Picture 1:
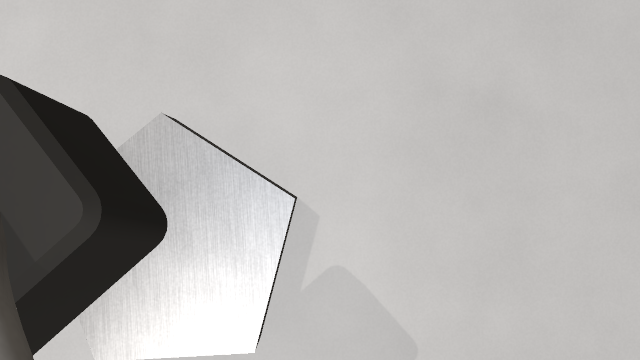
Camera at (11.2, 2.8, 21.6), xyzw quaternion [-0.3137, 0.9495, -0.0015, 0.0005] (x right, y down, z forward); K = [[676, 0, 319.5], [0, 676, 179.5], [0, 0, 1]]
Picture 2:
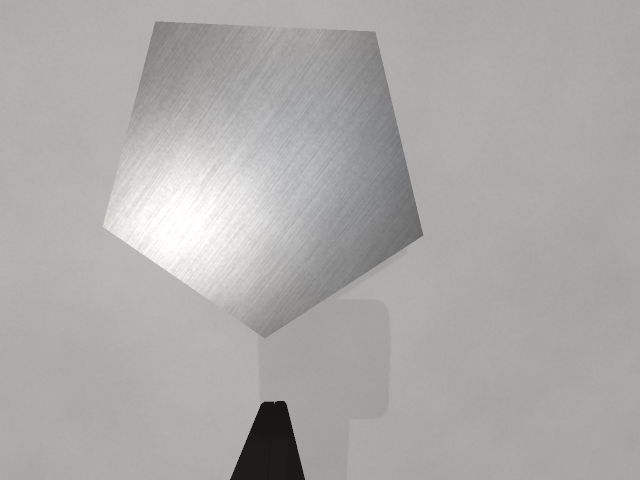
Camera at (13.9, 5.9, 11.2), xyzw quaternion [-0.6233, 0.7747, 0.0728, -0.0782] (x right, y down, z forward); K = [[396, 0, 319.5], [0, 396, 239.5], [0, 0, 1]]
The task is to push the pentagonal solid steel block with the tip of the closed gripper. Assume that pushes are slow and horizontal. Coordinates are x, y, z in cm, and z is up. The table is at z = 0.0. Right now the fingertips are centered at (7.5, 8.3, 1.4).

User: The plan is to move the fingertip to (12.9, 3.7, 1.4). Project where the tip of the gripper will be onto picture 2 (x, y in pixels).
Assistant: (405, 177)

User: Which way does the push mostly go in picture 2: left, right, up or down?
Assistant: up

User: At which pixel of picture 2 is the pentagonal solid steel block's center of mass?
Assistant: (269, 176)

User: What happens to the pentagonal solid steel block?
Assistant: It slides, and turns counterclockwise by about 20° (seen from above).
